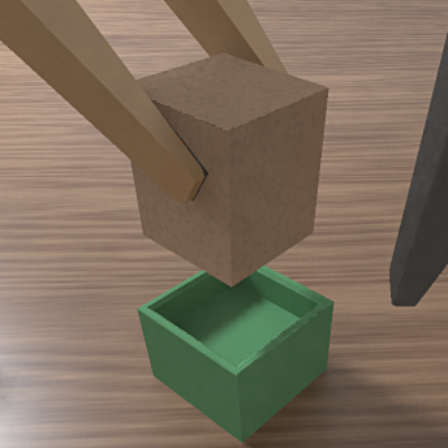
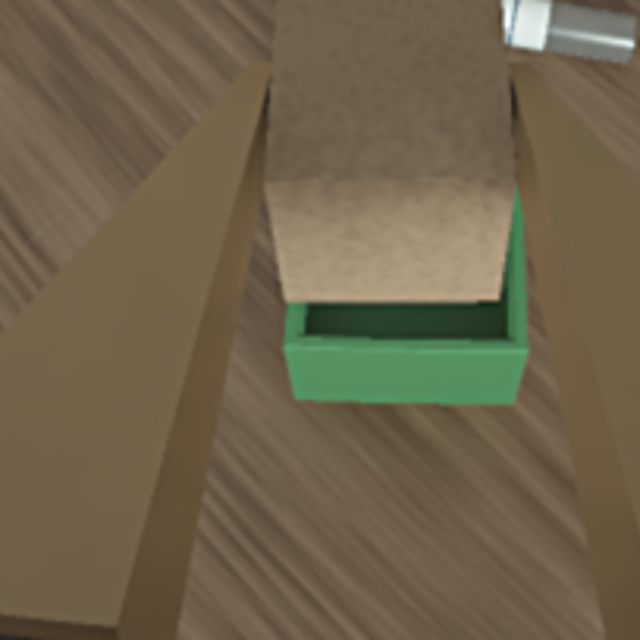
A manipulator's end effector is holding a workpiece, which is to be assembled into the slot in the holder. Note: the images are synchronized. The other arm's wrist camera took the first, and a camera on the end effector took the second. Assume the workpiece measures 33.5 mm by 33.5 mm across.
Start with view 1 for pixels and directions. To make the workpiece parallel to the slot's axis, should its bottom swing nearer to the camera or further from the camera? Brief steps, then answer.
If it were straight, the workpiece would be seen about 59° from end-on
It's seen about 57° from end-on
Its top leans 59 - 57 = 2° nearer to the camera, so its bottom points further from the camera
=> Nearer
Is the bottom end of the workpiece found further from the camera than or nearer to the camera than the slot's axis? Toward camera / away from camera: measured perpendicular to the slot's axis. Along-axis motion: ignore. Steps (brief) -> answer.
View 1: bottom at (229, 234), slot at (236, 304)
View 2: bottom at (391, 211), slot at (408, 243)
Let g be the gap along the axis, d the offset away from view 1's camera, and s the offset to the right in view 1
s ≈ -0.6 mm
In view 1 it looks 19.4 mm out along the axis: 0.78 g + 0.62 d = 19.4
In view 2 it looks 5.4 mm out along the axis: 0.43 g - 0.67 d + 0.61 s = 5.4
Solving: g = 21.0 mm, d = 4.9 mm
=> Further
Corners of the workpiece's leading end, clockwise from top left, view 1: (143, 235), (227, 191), (313, 233), (231, 287)
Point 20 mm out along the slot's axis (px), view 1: (232, 246)
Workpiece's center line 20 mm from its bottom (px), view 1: (227, 164)
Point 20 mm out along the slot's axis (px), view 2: (409, 193)
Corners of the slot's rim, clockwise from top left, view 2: (315, 157), (504, 160), (509, 334), (303, 330)
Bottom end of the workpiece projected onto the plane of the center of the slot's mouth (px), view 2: (391, 263)
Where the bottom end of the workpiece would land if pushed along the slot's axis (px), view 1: (233, 294)
